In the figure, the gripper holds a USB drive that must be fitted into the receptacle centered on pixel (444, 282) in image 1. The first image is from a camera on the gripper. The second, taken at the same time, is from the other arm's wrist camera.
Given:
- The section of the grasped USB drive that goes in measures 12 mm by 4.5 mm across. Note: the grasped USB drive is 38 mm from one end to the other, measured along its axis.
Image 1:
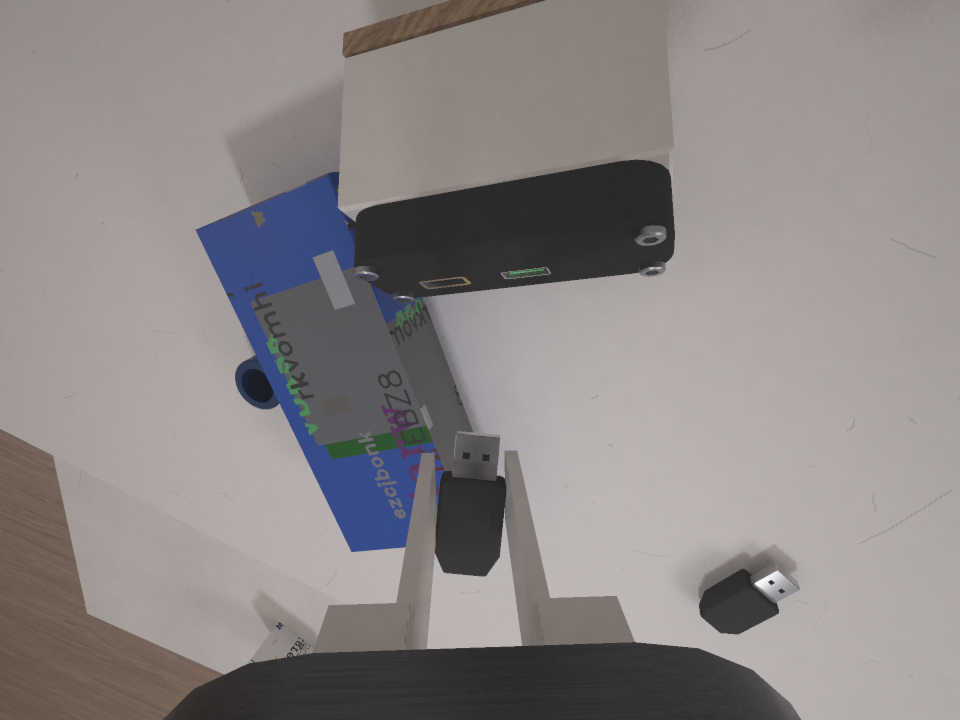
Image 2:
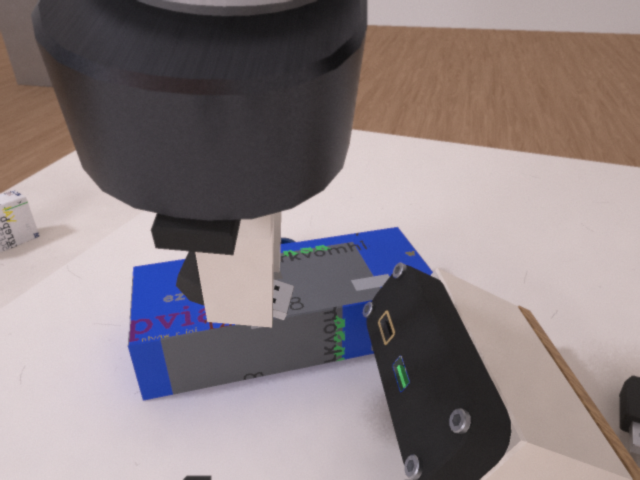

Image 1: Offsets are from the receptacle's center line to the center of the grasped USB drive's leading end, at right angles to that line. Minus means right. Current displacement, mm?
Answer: -9.5 mm
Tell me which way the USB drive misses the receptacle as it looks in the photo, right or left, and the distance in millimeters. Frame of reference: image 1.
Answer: Right, 9.5 millimeters
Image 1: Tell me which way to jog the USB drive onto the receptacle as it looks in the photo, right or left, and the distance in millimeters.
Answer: Left, 9.5 millimeters
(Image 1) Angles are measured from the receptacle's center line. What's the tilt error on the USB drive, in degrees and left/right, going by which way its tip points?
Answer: 5.2° right
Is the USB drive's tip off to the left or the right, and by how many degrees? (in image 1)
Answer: The right, 5.2°
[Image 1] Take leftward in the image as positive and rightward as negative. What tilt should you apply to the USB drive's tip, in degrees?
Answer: 5.2°
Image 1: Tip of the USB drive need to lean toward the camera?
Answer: No
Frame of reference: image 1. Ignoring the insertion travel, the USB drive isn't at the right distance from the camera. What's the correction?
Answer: Move it farther from the camera.
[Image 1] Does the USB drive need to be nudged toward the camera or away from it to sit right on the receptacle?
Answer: Away from it
